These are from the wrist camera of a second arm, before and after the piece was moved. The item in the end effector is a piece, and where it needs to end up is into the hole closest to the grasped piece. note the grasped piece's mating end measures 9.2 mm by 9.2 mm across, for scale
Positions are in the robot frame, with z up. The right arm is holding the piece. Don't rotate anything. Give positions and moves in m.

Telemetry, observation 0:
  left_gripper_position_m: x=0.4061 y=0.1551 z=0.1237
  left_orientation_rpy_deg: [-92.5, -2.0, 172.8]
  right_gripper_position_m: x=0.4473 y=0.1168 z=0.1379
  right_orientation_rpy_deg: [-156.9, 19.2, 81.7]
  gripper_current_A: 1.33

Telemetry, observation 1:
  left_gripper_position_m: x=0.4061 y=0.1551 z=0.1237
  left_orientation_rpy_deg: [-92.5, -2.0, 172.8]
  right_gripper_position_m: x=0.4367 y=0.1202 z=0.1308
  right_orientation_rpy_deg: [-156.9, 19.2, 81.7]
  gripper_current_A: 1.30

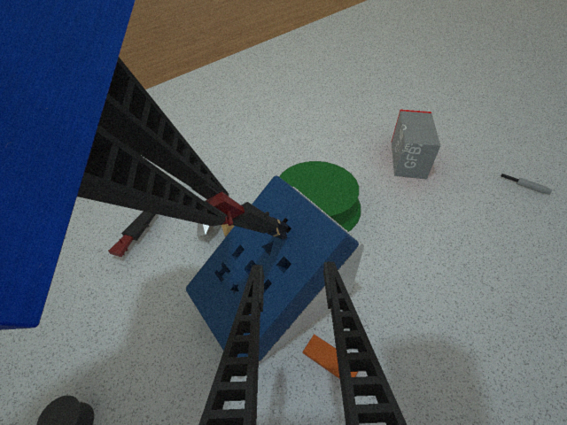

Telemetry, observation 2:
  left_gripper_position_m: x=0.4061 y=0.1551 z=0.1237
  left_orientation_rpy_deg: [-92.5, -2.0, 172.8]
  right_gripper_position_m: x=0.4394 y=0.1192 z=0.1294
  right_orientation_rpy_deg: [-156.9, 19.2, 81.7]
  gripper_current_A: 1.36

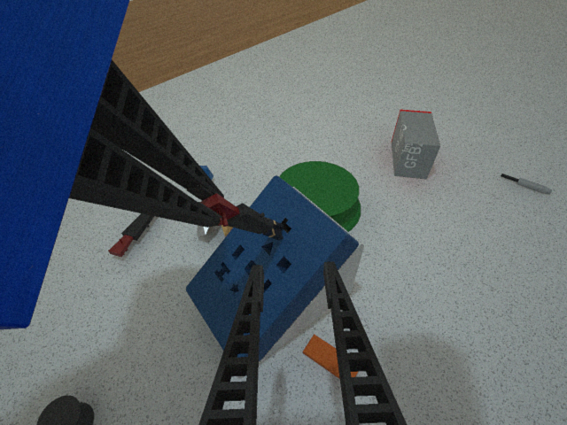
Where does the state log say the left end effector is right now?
x=0.4061 y=0.1551 z=0.1237
